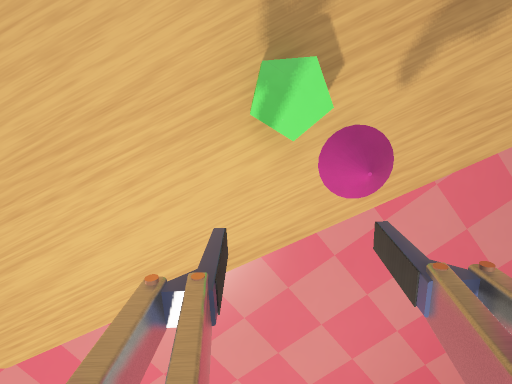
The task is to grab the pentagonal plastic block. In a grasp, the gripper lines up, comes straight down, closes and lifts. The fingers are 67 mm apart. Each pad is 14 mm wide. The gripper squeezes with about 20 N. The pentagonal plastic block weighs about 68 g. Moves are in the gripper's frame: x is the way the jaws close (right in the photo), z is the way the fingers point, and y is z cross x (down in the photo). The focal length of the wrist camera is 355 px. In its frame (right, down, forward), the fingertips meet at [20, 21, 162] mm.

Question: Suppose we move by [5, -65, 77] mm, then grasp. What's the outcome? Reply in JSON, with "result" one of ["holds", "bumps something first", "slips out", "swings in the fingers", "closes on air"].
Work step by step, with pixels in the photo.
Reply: Open fingertips: [236, 89] and [347, 84]
Their height above the table: 39 mm
Way in: clear.
The fingers overlap it by 4 mm from their tips.
Width at the pads: 46 mm
Once gripped, the pads press on it about 20° from head-on.
Weight: about 68 g
Center of mass: [287, 95], 5 mm horizontally from the middle of where it's gripped
The pads can hold that.
Answer: {"result": "holds"}

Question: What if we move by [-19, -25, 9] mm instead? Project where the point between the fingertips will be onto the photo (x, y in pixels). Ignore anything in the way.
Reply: [256, 182]

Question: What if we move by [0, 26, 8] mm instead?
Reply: [298, 278]

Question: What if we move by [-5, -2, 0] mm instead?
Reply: [289, 235]

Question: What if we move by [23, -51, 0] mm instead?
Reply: [355, 122]

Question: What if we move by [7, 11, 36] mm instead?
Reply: [305, 228]

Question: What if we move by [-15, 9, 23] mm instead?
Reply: [266, 237]

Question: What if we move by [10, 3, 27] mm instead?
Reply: [312, 220]

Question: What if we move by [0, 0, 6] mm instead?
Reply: [298, 232]
